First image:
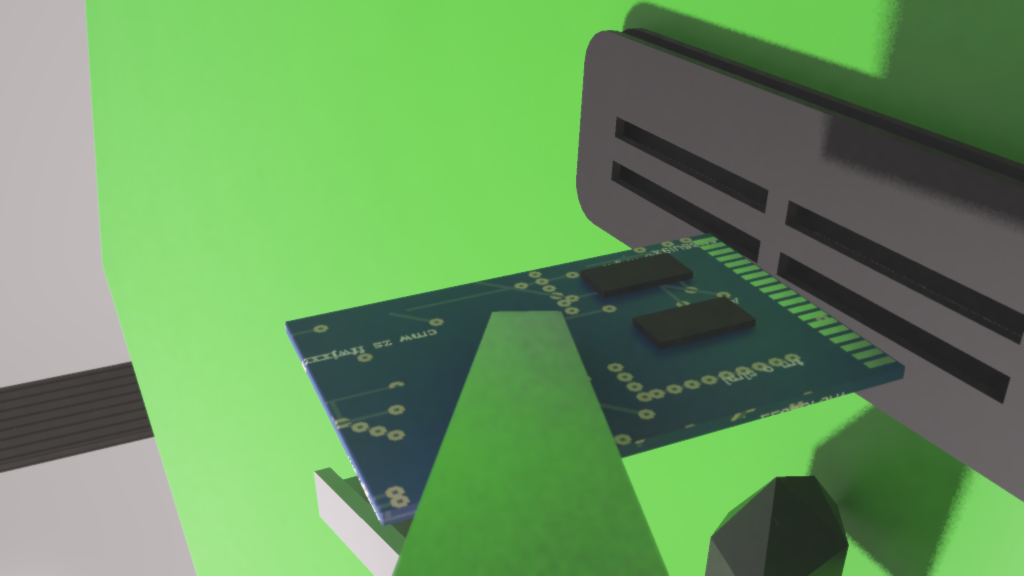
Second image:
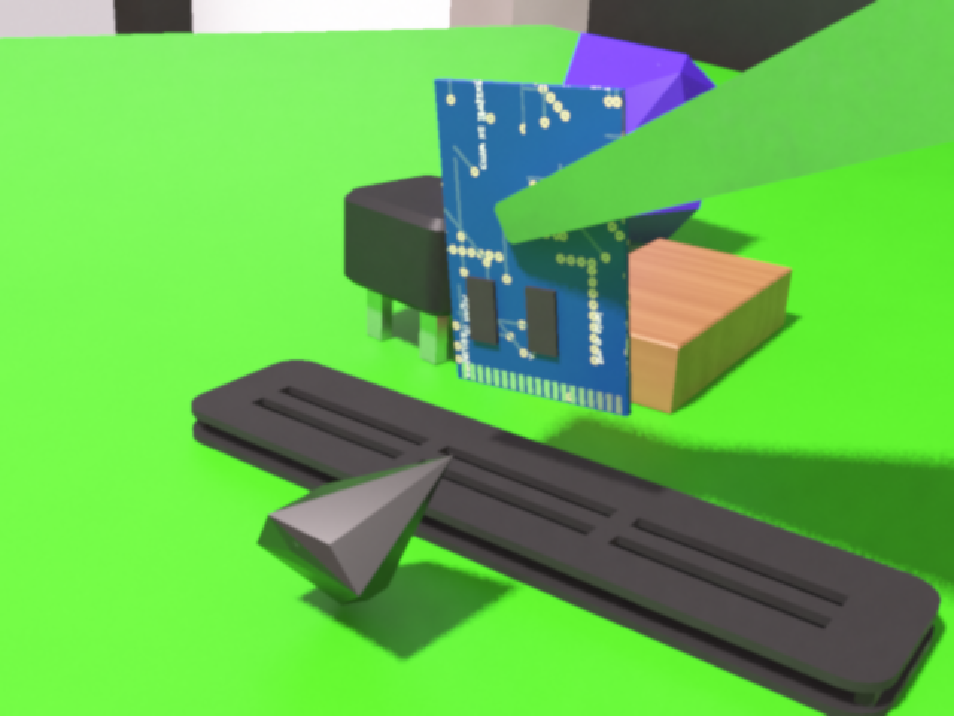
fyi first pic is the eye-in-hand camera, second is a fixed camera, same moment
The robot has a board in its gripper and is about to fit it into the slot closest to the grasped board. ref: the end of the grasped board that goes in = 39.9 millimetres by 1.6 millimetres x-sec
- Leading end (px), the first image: [796, 296]
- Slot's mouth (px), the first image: [892, 264]
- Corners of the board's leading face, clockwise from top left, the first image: [711, 233], [906, 365], [903, 377], [710, 243]
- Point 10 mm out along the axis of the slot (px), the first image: [838, 277]
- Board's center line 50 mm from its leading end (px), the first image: [424, 386]
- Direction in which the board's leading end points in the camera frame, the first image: [0.92, -0.20, 0.34]
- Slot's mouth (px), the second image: [524, 479]
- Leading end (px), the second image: [540, 395]
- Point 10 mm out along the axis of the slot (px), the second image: [527, 436]
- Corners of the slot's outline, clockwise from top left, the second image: [436, 451], [447, 445], [618, 509], [608, 517]
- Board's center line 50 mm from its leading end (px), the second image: [528, 145]
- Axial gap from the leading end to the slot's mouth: 19.7 mm
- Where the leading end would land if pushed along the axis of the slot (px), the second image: [534, 483]
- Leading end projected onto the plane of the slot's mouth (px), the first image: [905, 270]
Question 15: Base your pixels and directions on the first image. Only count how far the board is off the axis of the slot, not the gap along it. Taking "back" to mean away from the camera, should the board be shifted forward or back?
back
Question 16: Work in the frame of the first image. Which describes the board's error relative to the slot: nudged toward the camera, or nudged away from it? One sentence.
It's nudged toward the camera.
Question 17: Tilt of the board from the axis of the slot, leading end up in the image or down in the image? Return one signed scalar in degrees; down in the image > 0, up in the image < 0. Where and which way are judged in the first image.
-0.1
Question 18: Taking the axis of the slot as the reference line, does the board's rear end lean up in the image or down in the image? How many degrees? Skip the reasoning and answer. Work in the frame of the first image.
Down, 0.1°
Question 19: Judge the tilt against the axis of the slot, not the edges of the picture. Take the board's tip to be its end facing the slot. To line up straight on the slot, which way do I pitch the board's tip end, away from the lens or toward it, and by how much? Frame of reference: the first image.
Away from the lens, 6.6°
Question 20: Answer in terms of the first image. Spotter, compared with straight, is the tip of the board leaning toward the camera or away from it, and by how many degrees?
Toward the camera, 6.6°
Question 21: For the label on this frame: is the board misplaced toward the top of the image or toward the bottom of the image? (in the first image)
Bottom
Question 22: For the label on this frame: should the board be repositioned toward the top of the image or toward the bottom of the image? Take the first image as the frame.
Top
